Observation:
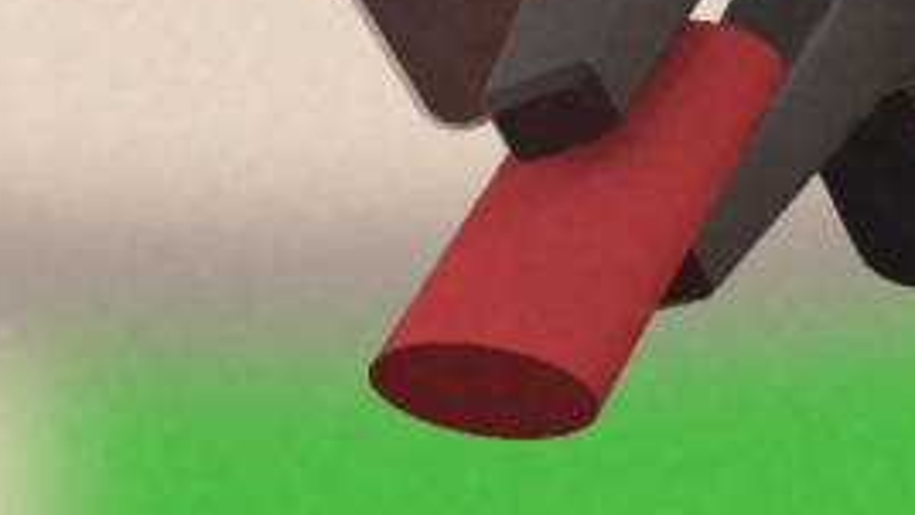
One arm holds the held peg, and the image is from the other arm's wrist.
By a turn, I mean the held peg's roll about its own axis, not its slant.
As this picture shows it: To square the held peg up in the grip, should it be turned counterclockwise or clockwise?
Counterclockwise
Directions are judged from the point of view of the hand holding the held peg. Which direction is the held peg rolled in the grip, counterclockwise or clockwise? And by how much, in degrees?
Counterclockwise, 18.9 deg
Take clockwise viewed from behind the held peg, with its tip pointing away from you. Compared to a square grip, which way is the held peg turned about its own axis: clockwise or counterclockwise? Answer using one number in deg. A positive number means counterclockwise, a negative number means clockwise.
18.9
